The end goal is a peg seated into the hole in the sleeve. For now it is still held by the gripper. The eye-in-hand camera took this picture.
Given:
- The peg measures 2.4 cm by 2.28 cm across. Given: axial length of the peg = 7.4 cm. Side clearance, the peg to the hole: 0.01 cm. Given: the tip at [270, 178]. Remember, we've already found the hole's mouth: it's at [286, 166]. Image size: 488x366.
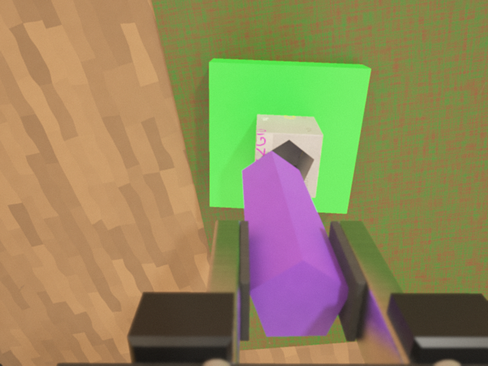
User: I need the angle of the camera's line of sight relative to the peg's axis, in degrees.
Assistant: 24°
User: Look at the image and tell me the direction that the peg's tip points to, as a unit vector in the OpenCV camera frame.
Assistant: [-0.03, -0.41, 0.91]
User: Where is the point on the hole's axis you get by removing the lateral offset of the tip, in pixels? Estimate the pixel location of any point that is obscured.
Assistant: [288, 179]
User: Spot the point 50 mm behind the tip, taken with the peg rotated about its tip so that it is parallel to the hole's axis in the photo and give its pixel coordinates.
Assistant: [273, 245]
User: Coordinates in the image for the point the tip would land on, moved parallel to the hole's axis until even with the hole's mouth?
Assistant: [269, 165]
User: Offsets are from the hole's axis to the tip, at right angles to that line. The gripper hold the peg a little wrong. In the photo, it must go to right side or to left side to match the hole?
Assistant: Right side
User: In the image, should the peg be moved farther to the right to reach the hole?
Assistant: Yes
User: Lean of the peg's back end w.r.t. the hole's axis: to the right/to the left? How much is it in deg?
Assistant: right, 4°
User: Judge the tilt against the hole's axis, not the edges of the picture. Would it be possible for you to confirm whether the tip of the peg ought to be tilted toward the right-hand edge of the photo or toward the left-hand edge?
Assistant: It ought to be tilted toward the right-hand edge.
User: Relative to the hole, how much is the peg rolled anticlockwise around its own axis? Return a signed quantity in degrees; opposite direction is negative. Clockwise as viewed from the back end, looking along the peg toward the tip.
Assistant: 1
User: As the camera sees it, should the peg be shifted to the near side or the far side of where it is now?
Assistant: the far side
